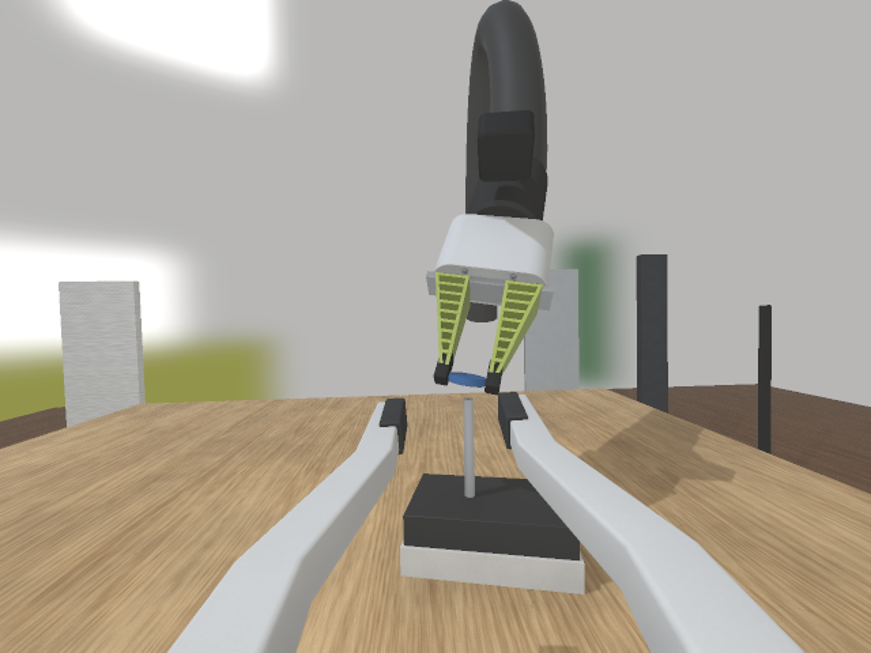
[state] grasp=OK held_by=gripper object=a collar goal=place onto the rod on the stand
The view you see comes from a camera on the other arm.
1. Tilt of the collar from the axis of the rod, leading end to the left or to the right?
left
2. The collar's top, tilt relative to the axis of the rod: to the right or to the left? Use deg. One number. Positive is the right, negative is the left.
10
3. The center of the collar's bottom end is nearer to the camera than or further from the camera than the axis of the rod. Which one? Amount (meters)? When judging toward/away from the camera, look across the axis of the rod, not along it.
Can't tell exactly from this view: probably between 0.0100 m nearer and 0.0060 m further. A closer look or another angle would help.
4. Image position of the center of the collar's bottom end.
[466, 383]
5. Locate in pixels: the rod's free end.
[468, 398]
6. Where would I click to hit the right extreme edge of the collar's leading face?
[485, 386]
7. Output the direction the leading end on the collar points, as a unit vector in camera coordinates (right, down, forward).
[-0.14, 0.99, 0.02]
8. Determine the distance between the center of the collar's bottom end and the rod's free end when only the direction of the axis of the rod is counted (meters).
0.0102 m
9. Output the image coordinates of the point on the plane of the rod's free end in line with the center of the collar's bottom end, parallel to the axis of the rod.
[467, 399]
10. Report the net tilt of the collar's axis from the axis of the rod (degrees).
10°
